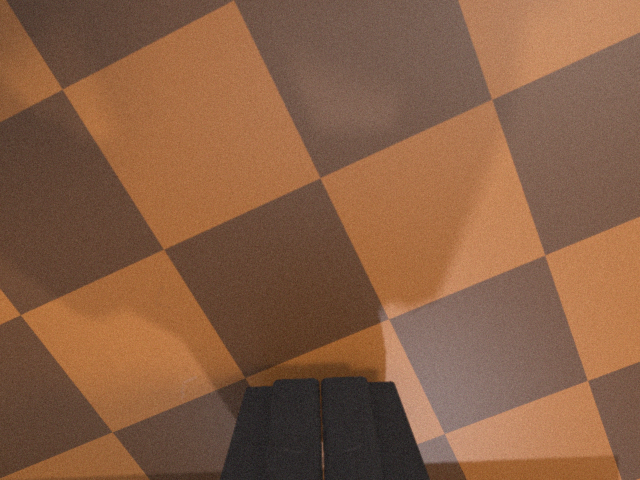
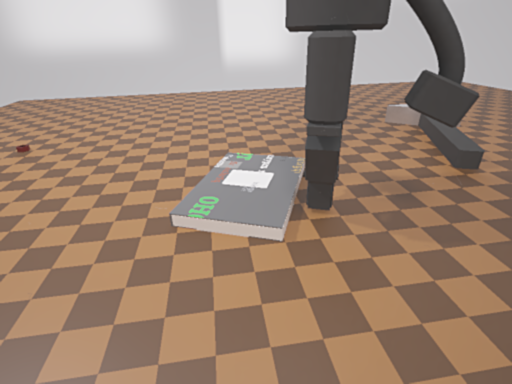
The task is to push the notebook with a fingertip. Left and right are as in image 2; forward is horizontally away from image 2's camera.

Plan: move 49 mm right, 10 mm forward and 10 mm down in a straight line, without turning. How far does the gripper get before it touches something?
About 22 mm
